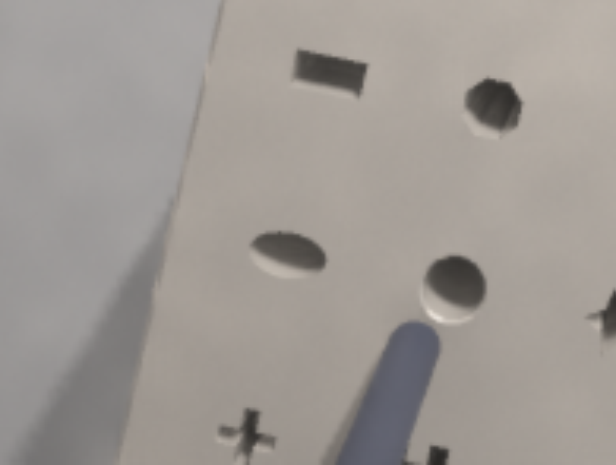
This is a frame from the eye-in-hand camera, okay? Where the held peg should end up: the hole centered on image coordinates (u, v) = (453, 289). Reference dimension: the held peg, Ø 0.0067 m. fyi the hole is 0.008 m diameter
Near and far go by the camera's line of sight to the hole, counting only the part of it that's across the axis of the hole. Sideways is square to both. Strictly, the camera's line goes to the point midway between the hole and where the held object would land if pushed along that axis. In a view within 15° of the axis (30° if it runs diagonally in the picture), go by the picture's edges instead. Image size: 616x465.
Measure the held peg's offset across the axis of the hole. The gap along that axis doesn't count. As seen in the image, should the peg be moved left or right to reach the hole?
Right
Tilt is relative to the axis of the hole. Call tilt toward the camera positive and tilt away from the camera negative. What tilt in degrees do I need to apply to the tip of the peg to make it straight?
-4°
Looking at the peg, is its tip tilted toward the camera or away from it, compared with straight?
toward
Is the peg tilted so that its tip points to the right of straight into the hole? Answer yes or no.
no
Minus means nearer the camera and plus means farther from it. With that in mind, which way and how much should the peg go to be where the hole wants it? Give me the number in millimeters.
-7.5 mm
